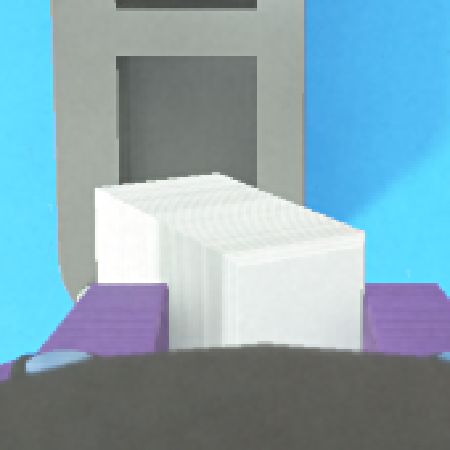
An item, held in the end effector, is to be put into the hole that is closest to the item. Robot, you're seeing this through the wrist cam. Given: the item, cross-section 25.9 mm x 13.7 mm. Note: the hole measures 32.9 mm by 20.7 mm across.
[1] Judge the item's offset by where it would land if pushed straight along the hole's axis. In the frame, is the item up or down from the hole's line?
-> It's down from the line in the frame.
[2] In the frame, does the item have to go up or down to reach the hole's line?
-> It has to go up in the frame.
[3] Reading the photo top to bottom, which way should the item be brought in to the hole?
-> Toward the top
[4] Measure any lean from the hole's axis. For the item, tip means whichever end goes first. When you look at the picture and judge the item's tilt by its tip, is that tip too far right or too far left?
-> The tip is too far left.
